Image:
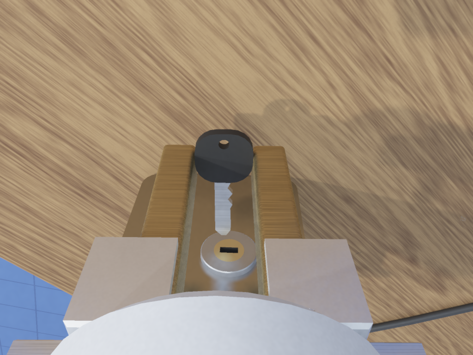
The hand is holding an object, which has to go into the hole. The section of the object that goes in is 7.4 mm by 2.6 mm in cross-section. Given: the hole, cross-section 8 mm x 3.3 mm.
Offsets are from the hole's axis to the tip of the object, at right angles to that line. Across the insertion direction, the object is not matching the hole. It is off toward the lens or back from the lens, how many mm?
Back from the lens, 4.3 mm.

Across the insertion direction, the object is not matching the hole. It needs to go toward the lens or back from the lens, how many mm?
Toward the lens, 4.3 mm.

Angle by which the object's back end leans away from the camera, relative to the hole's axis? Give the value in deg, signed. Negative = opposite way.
0

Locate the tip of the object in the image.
(223, 232)

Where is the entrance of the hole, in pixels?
(229, 250)

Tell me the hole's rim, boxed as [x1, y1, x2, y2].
[219, 246, 238, 253]

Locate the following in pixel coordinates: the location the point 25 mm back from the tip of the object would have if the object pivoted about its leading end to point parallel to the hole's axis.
(223, 188)

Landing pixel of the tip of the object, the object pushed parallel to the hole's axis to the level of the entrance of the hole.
(223, 242)

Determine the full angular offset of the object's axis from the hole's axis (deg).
0
